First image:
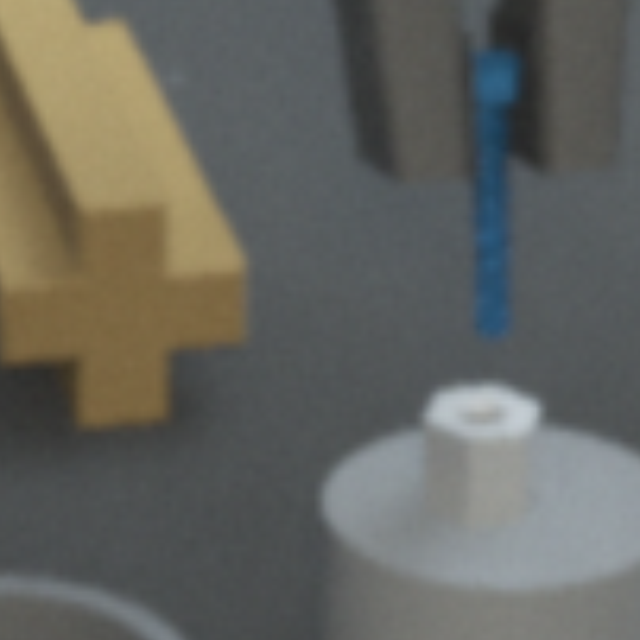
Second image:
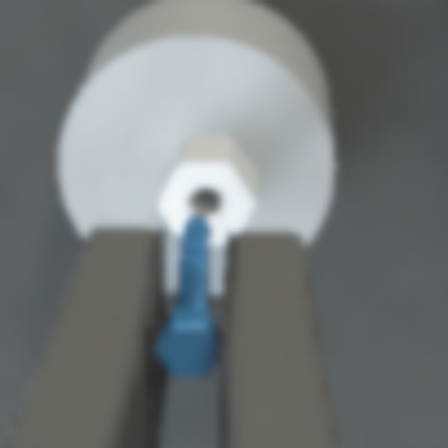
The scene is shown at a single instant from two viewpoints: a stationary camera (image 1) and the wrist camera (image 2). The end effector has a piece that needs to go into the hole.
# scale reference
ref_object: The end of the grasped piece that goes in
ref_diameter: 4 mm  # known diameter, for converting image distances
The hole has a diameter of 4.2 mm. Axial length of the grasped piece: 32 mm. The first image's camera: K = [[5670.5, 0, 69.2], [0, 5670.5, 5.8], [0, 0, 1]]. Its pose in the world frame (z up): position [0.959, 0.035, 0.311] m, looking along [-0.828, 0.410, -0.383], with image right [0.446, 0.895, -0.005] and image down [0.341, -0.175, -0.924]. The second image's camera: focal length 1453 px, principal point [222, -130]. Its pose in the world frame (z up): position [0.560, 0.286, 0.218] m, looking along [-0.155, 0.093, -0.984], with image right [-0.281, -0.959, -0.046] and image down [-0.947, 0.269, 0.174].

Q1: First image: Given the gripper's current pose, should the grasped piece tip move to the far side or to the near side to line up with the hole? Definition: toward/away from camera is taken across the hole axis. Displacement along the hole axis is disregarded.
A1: far side
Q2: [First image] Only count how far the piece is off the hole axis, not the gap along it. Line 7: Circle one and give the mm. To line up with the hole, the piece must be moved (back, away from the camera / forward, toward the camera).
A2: Back, away from the camera, 1.0 mm
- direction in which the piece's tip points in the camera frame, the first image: [0.05, 0.92, 0.39]
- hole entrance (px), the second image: [206, 204]
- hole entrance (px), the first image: [482, 412]
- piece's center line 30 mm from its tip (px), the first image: [488, 74]
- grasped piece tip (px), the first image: [493, 331]
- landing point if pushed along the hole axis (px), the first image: [491, 416]
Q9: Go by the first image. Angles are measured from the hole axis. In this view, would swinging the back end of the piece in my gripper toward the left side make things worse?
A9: Yes
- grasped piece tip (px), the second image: [196, 227]
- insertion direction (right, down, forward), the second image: [0.05, -0.17, 0.98]
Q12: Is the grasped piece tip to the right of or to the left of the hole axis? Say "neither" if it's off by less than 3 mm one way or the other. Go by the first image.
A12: neither
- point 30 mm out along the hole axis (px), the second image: [191, 311]
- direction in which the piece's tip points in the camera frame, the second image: [0.00, -0.17, 0.98]
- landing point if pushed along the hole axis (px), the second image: [201, 195]
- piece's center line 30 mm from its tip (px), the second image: [190, 346]
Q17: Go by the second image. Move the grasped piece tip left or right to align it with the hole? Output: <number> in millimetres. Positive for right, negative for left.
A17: 0.8
